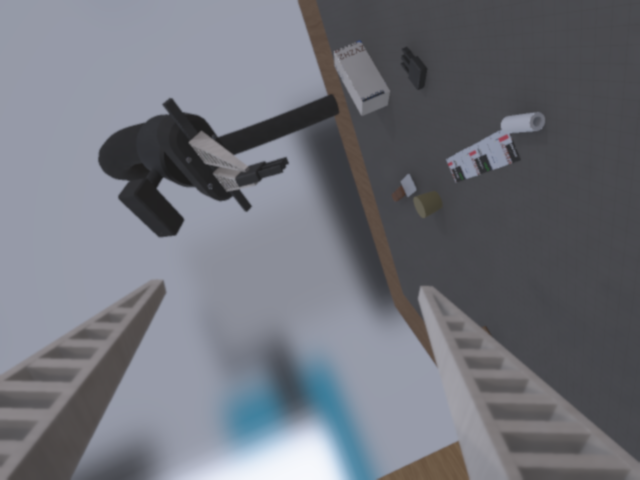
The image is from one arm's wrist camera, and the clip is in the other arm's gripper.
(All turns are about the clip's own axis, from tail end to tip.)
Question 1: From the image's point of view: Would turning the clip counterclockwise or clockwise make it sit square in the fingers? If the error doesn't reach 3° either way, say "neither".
counterclockwise
